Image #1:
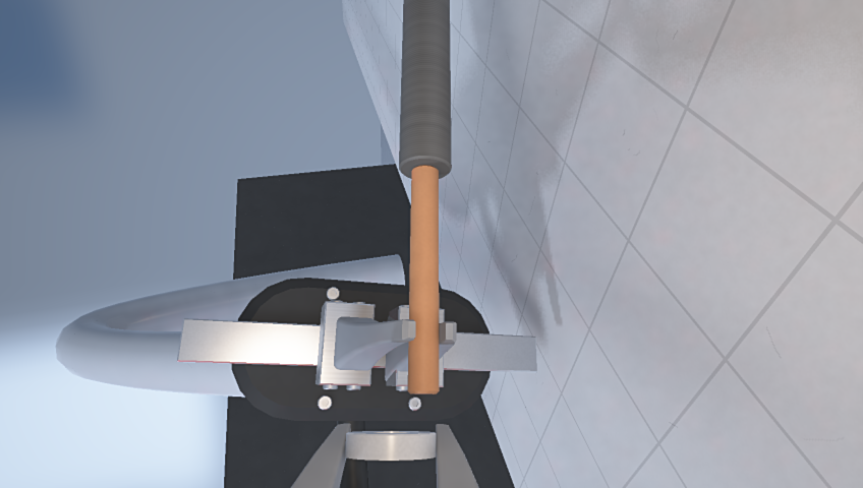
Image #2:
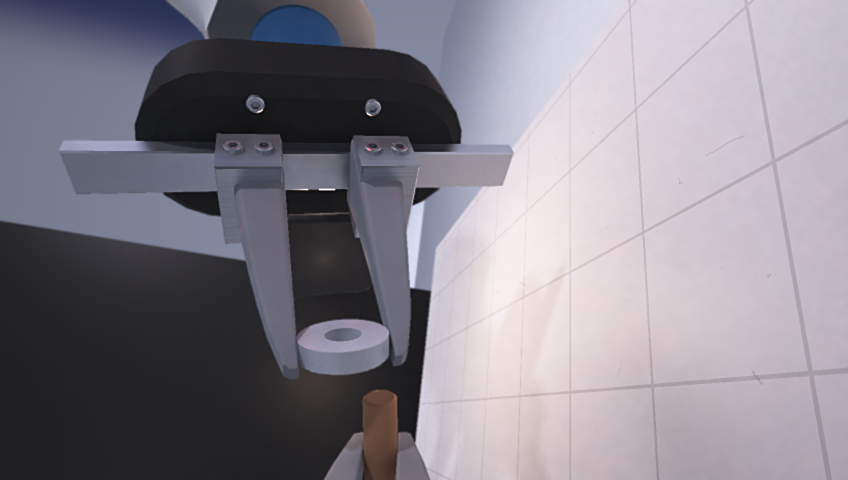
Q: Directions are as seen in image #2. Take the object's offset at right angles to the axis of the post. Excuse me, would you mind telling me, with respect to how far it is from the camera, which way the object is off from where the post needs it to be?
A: Too far from the camera

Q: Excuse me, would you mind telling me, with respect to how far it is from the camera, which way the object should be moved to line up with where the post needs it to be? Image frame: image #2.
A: Nearer the camera

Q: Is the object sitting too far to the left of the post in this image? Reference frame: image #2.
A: Yes
